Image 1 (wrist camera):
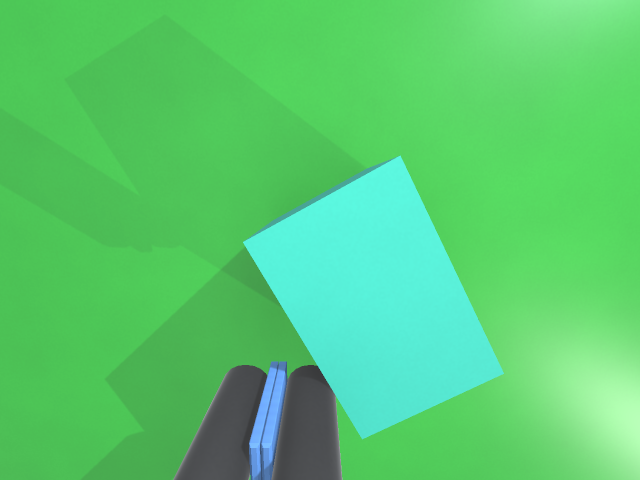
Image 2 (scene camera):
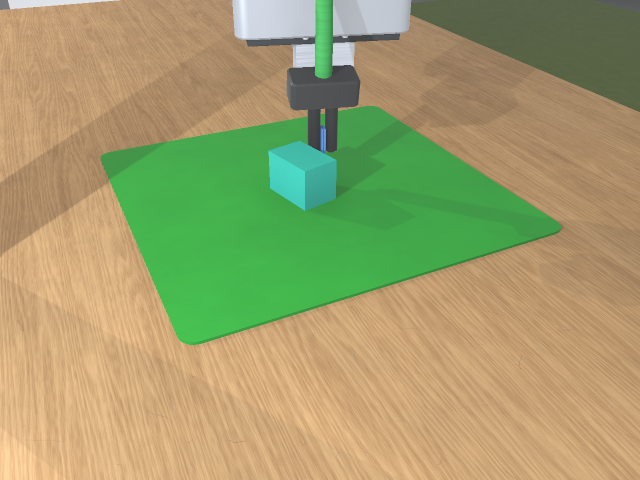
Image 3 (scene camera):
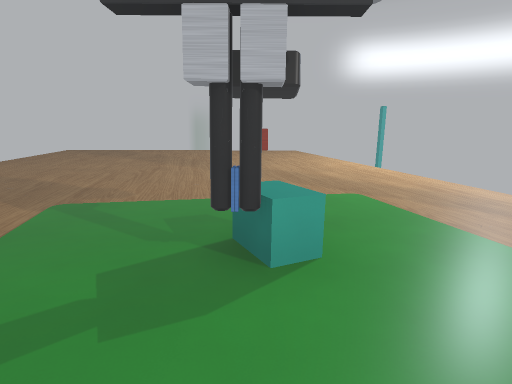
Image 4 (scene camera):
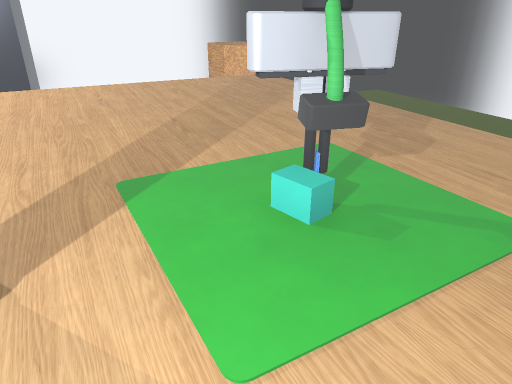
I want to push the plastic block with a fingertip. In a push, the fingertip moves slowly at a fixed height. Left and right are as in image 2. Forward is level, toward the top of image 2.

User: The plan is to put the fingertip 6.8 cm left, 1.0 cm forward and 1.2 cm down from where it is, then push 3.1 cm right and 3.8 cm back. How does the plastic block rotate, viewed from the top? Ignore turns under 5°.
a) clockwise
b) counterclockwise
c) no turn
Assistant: b
